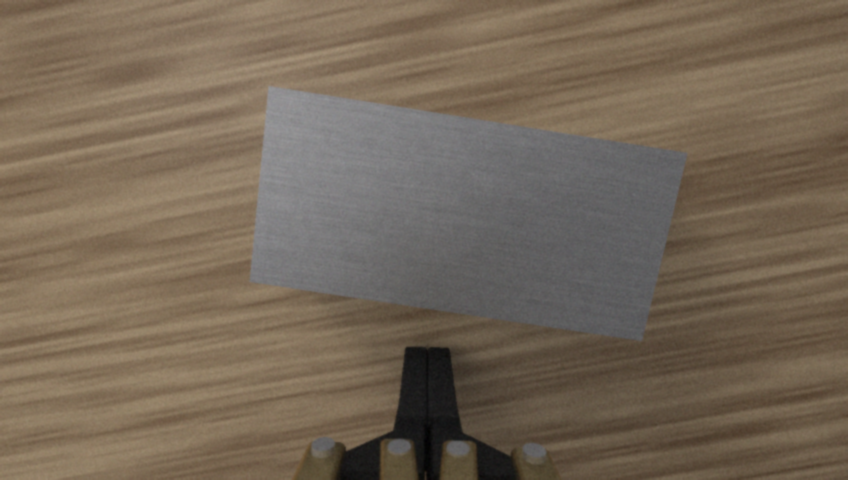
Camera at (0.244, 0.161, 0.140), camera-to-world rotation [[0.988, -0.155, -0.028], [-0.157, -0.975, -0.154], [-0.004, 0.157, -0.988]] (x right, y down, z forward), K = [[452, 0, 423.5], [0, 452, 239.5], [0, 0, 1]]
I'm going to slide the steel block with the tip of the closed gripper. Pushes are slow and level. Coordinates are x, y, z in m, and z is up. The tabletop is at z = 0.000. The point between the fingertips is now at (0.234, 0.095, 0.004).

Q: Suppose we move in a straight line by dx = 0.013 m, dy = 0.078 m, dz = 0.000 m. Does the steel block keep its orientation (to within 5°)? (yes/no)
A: no
